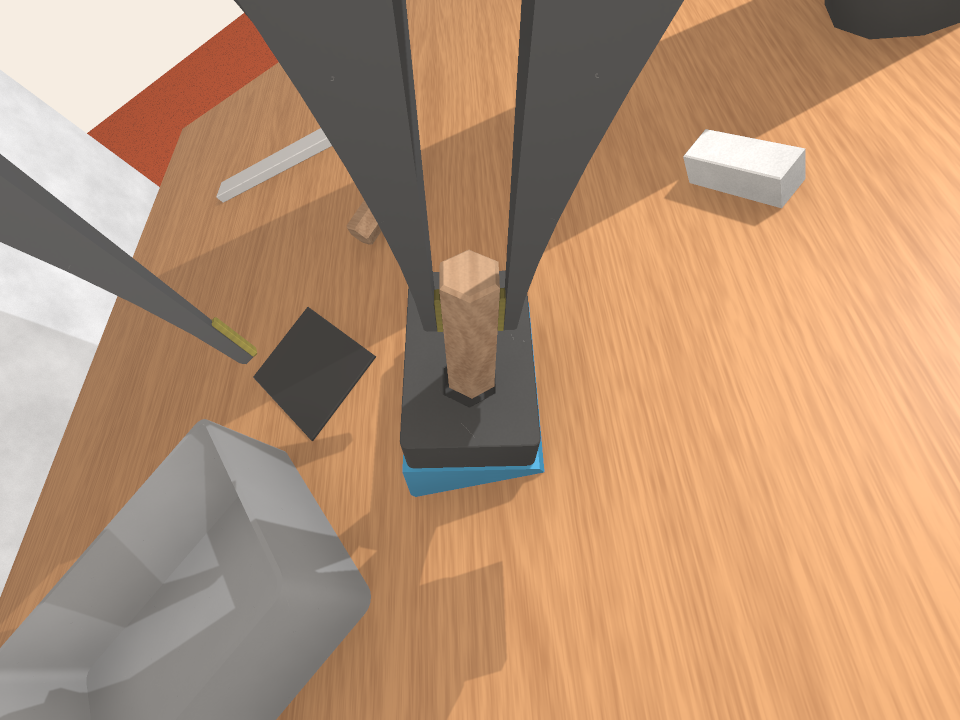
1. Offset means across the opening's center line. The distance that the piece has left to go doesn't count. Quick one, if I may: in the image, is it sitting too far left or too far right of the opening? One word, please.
right
